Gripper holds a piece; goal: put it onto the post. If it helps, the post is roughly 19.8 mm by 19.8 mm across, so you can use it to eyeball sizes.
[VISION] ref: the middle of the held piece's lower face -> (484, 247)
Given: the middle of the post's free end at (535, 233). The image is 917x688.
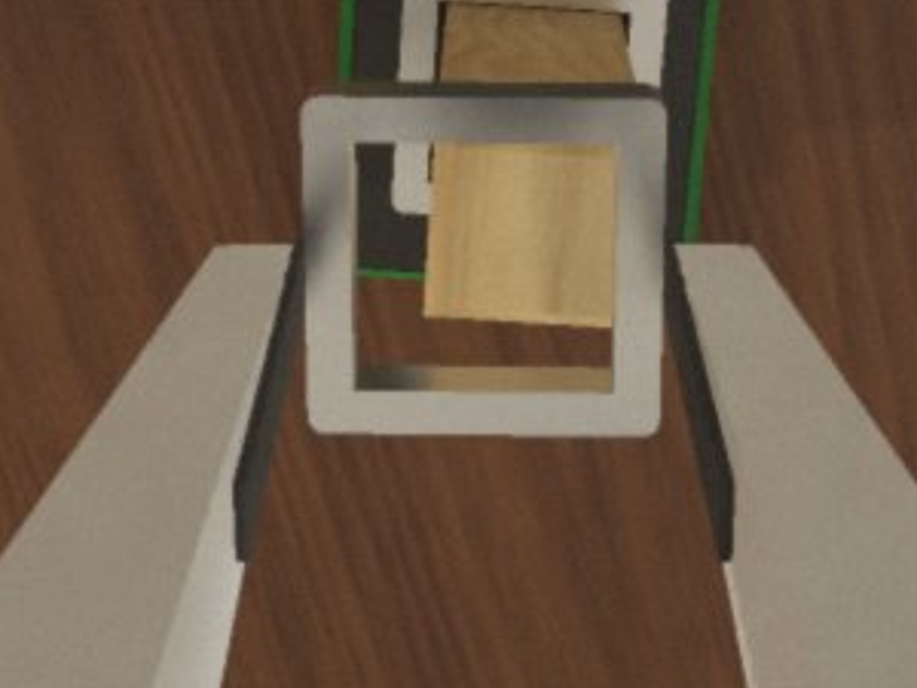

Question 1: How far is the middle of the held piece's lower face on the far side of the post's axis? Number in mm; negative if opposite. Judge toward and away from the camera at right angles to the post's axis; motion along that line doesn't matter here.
-3.8
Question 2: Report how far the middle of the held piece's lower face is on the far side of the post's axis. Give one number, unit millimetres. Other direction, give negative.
-3.8
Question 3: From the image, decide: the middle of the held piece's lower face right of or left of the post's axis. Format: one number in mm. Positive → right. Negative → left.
-4.5
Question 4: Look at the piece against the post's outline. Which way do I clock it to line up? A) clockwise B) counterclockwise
A
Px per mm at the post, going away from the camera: 10.1
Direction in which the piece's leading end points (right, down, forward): [0.02, -0.22, 0.98]
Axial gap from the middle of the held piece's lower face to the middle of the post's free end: 12.0 mm
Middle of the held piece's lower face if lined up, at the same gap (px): (537, 287)
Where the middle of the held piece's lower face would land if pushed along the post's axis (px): (485, 196)
